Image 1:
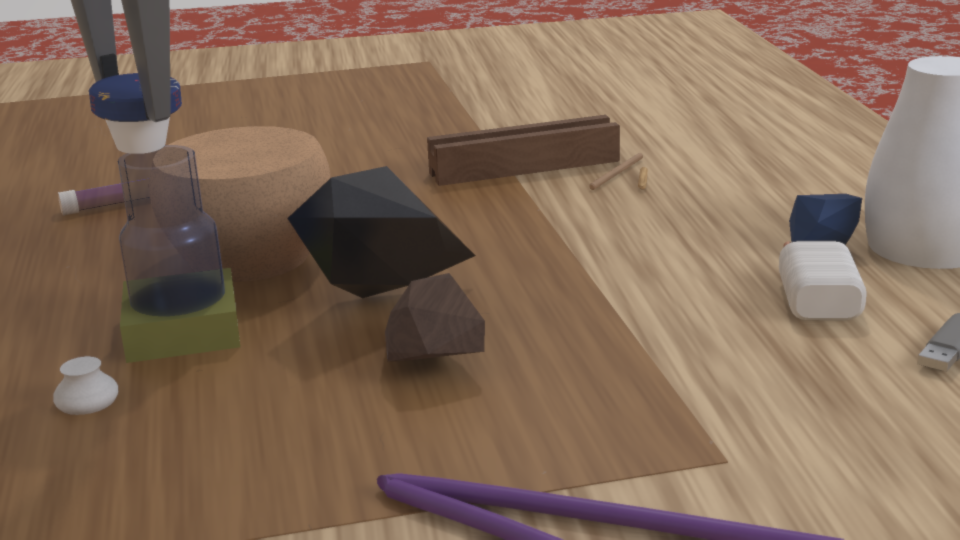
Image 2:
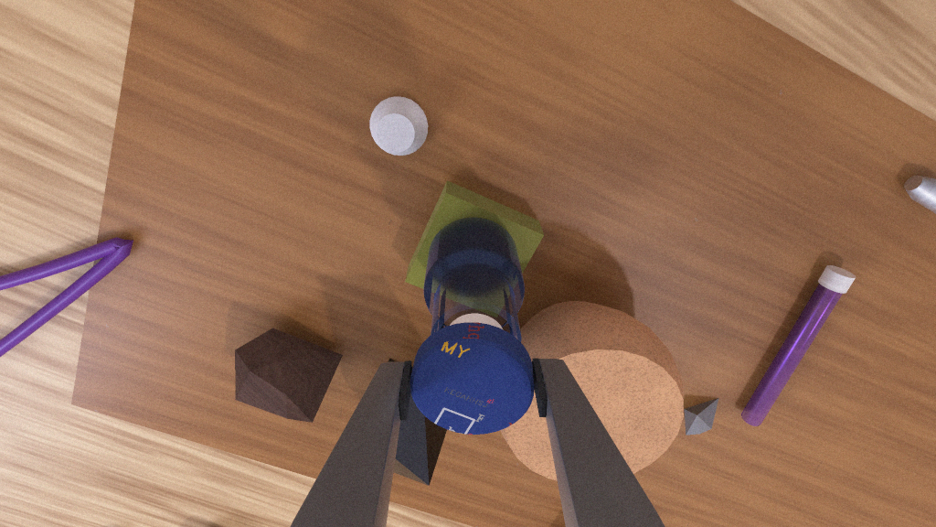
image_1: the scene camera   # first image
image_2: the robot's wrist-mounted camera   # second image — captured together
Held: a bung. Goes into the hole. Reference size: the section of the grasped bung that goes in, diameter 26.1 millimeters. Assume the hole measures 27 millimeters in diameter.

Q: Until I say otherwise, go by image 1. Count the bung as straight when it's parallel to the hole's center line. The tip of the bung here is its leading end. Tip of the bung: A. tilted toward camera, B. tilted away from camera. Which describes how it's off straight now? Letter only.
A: B
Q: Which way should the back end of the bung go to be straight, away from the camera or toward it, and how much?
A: Away from the camera, 3 degrees.
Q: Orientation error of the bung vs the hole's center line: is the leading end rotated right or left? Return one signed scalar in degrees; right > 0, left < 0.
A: -2
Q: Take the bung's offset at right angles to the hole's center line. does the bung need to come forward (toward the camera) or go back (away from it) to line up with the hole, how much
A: back, 2.5 mm
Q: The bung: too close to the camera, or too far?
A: Too close
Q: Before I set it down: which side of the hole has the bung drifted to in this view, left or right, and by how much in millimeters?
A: Left, 5.5 millimeters
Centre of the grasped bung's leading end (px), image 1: [141, 145]
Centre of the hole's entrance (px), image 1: [156, 156]
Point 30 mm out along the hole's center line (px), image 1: [145, 88]
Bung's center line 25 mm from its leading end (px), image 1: [134, 88]
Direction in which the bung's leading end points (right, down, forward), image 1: [-0.01, 0.90, 0.44]
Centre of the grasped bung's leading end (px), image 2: [475, 338]
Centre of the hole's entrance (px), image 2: [475, 341]
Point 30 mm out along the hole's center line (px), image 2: [477, 399]
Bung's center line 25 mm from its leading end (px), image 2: [471, 388]
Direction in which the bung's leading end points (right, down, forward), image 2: [0.06, -0.47, 0.88]
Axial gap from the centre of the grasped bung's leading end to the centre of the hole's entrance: 6.7 mm
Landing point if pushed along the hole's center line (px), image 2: [475, 326]
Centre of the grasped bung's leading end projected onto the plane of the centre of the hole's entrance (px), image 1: [143, 160]
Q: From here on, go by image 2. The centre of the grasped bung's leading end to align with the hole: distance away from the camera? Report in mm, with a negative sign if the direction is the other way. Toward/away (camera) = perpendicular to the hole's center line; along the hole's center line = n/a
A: 6.0
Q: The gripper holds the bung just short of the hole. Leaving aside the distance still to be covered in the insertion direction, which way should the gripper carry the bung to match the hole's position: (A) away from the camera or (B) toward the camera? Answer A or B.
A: A
